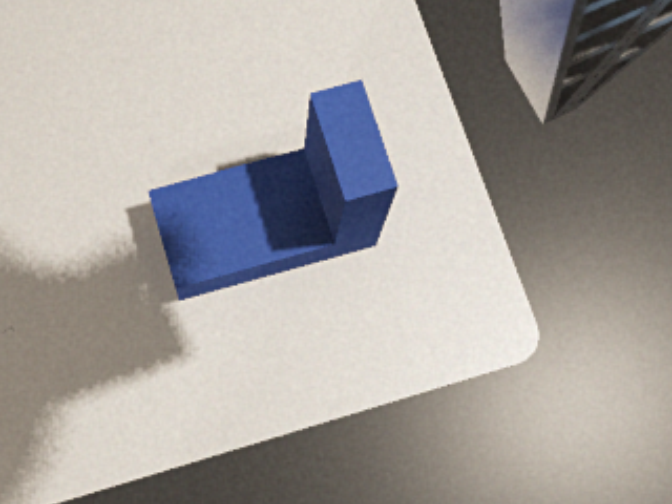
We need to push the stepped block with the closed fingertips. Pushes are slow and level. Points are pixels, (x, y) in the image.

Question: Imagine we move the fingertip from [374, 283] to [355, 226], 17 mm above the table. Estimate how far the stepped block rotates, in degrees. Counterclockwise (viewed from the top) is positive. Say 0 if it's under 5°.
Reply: 17
